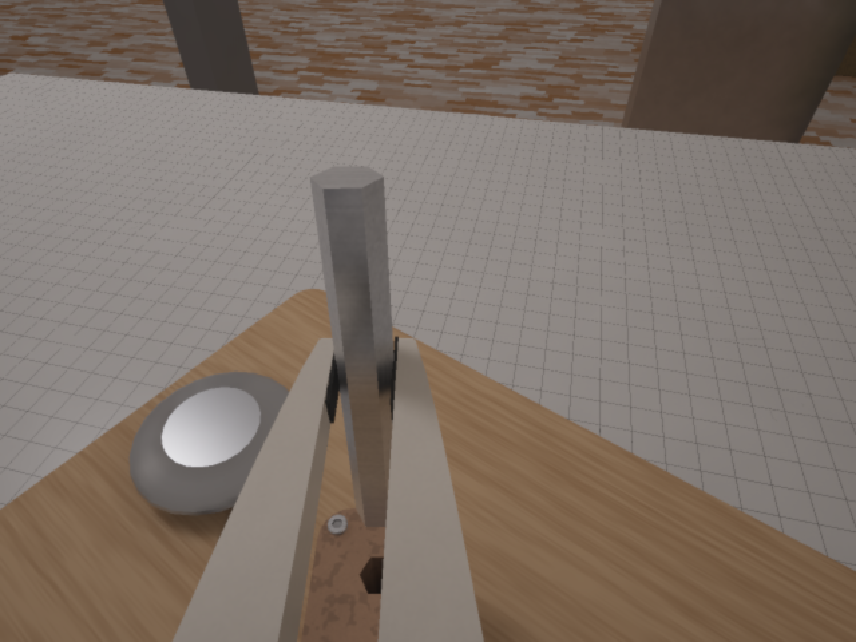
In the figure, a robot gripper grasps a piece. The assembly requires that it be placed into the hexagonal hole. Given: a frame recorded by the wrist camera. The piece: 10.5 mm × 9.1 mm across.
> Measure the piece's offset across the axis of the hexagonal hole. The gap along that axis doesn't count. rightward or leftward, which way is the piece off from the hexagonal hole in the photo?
rightward
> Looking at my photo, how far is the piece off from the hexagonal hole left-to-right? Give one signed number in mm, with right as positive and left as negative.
+2.7 mm
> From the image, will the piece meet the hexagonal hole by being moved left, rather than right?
Yes
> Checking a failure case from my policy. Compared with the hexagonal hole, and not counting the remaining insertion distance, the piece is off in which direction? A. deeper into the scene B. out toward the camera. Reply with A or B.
A
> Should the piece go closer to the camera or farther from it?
Closer
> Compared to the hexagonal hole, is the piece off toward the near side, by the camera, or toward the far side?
Toward the far side, 1.0 mm.
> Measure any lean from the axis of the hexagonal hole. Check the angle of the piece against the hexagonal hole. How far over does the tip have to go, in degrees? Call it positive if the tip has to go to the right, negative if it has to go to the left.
+2°
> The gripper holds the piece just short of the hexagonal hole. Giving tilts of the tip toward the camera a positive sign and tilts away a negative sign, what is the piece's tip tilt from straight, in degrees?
+9°
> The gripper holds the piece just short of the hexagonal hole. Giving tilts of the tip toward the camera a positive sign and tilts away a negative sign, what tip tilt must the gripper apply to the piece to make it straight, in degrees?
-9°
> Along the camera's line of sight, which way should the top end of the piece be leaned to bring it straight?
Toward the camera
